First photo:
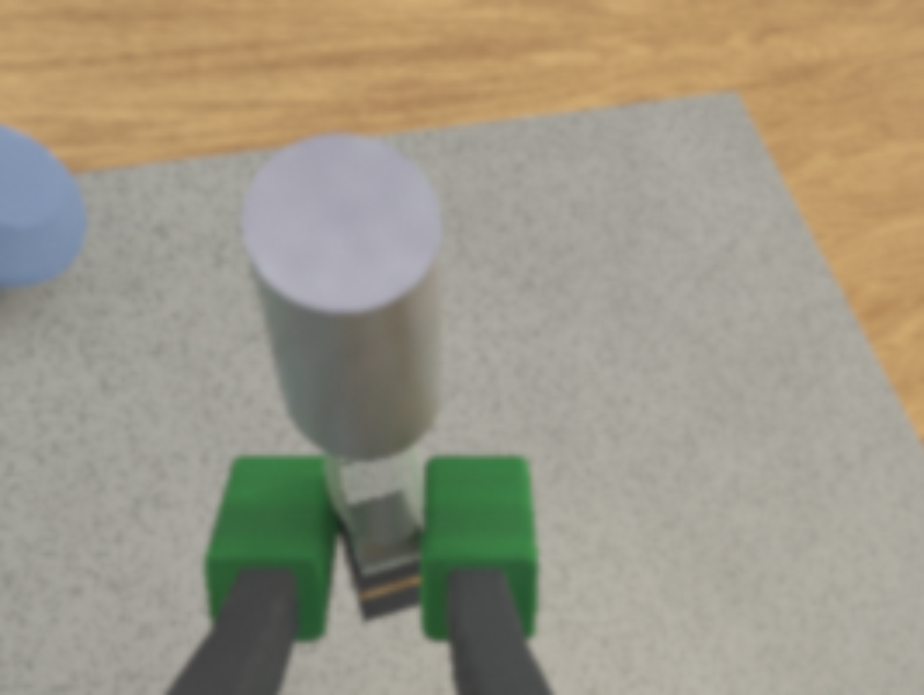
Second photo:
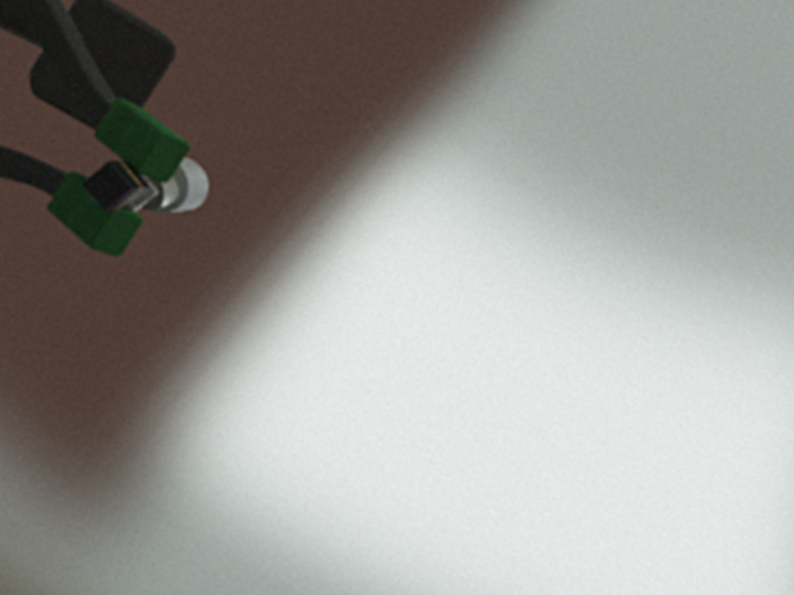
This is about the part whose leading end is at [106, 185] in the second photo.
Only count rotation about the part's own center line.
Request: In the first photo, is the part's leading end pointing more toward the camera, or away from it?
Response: Away

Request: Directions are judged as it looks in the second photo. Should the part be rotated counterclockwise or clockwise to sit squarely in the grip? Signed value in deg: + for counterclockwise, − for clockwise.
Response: 17.8

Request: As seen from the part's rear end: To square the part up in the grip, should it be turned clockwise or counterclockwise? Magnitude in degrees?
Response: 17.8 deg clockwise

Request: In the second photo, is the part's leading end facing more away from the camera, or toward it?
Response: Toward
